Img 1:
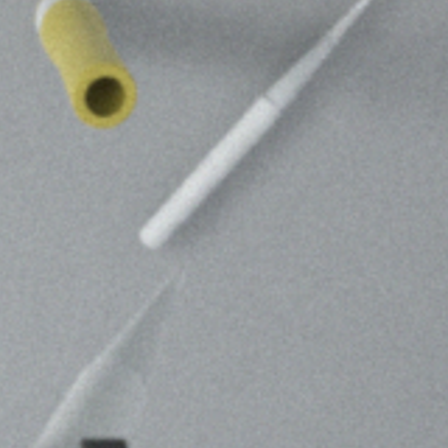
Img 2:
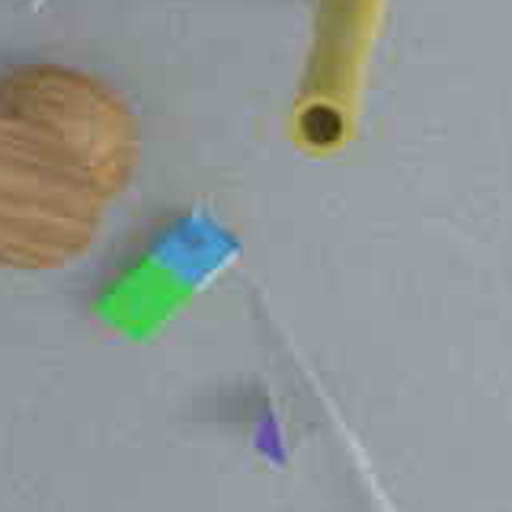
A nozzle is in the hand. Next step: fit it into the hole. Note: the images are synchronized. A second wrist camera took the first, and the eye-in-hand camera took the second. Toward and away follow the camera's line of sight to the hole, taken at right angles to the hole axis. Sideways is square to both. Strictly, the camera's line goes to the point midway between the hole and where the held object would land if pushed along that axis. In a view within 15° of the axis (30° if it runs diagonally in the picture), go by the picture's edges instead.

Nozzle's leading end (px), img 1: [180, 271]
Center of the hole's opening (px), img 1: [104, 96]
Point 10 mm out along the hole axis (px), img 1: [111, 110]
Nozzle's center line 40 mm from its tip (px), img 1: [101, 409]
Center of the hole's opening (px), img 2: [321, 125]
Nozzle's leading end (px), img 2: [239, 266]
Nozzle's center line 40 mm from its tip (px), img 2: [333, 482]
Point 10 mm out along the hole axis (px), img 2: [315, 150]
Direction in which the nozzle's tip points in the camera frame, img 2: [-0.36, -0.43, 0.83]
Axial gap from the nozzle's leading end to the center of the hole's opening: 61 mm
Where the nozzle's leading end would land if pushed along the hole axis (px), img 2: [298, 78]
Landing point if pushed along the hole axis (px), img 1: [120, 143]
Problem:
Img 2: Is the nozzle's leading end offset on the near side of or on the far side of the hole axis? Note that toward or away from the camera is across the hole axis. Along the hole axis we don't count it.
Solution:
Near side
